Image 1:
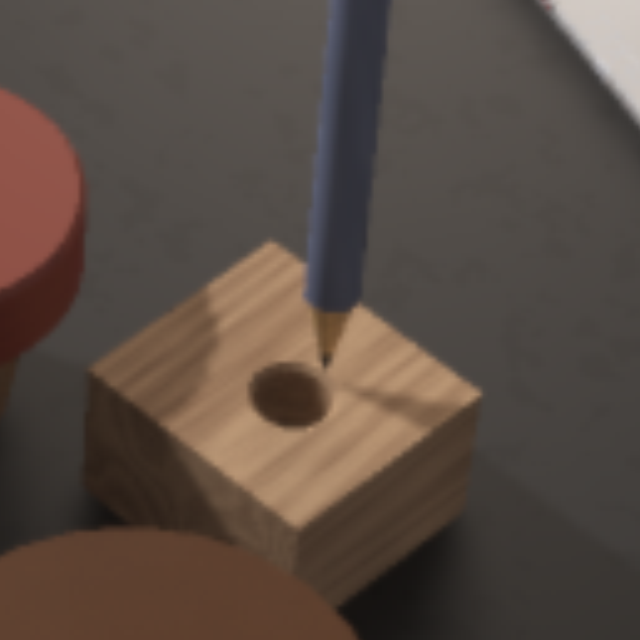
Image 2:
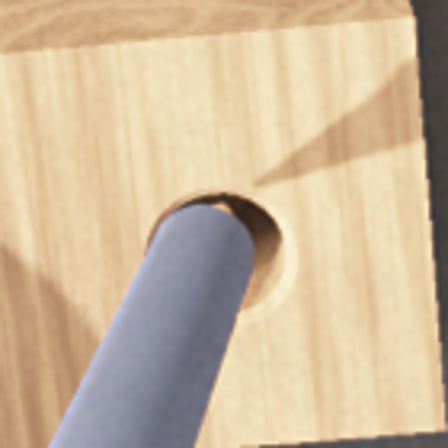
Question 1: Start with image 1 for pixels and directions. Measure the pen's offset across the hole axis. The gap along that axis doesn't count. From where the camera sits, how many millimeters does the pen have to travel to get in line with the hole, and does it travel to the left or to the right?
3.7 mm, to the left

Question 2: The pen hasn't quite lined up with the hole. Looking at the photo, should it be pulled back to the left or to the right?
It should be pulled back to the left.

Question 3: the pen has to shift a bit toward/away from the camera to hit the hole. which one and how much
toward, 3.5 mm

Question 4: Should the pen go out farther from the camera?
No

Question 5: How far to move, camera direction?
3.5 mm toward the camera.

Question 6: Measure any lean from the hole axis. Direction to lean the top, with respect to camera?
Toward the camera.
